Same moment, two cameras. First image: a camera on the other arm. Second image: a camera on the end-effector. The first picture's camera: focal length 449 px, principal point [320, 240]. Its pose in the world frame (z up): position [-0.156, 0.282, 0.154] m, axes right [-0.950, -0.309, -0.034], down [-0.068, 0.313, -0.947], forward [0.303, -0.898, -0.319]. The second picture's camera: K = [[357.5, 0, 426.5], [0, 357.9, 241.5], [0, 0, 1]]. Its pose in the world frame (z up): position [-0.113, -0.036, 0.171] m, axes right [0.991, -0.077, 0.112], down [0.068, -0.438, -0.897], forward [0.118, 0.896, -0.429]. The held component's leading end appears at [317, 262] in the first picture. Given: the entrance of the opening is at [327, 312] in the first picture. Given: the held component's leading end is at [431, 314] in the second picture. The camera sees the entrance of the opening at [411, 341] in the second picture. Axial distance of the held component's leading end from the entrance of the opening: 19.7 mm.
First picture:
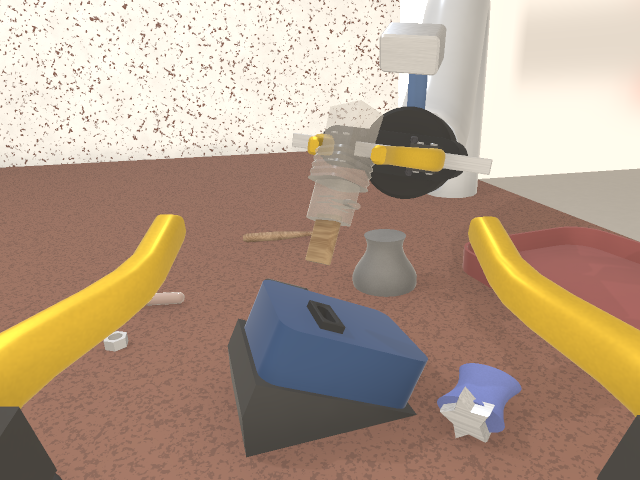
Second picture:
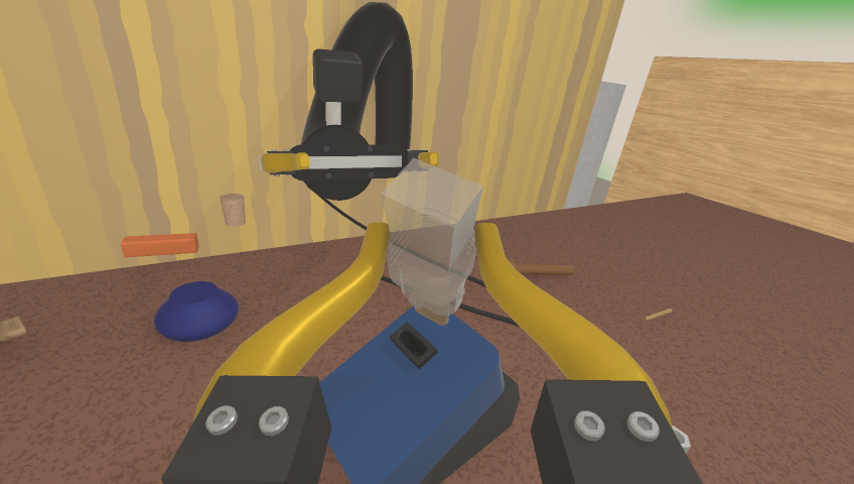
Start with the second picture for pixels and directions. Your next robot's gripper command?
Swing the held component's rear end 8° left and 16° farther from the camera, pivoting on its leading end. Turn it 17° clockwise, as seen from its rear end. Shift the held component 13.3 mm left and 5.2 mm farther from the camera. Then slide it straight in.
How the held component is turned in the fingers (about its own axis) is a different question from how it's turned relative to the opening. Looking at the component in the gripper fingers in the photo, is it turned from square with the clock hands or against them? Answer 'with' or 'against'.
with
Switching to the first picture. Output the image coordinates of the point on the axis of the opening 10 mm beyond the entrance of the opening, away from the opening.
[335, 294]
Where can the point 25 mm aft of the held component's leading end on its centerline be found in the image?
[330, 212]
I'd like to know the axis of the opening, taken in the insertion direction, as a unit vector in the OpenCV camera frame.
[-0.38, 0.91, 0.18]
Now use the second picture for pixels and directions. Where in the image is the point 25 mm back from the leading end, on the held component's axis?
[431, 286]
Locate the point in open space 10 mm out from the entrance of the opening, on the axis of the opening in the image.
[406, 330]
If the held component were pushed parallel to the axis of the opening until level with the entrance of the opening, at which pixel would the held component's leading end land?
[440, 338]
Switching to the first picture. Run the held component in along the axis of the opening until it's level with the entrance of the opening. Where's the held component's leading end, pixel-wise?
[302, 299]
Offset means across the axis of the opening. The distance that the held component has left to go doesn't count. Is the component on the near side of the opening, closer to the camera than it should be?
No
